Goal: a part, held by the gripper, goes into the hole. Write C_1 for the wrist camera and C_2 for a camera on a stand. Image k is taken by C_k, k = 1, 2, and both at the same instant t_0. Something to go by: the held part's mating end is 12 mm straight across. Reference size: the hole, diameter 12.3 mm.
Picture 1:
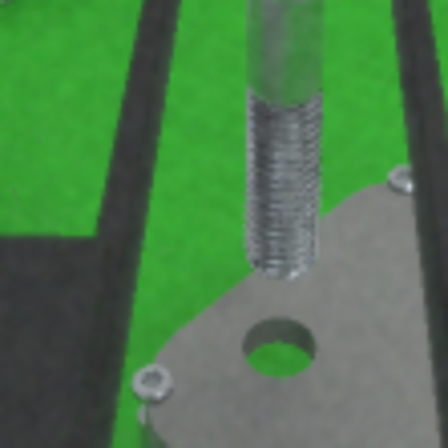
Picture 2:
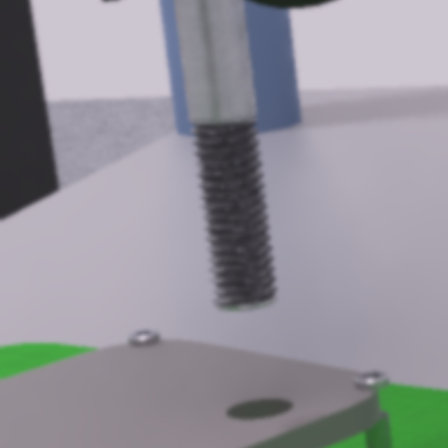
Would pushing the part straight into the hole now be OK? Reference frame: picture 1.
Yes. It's lined up and straight, so guide it straight in.
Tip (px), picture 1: (281, 253)
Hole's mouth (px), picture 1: (279, 346)
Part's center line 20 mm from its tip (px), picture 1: (283, 155)
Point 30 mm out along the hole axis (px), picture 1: (282, 206)
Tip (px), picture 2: (246, 303)
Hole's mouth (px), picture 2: (259, 408)
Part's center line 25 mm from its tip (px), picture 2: (229, 167)
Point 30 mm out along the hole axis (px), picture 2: (239, 250)
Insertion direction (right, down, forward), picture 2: [0.05, 0.95, 0.30]
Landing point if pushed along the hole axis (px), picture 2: (259, 408)
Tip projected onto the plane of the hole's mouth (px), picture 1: (279, 346)
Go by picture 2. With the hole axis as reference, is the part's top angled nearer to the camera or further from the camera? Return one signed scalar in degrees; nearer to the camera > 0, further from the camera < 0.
0
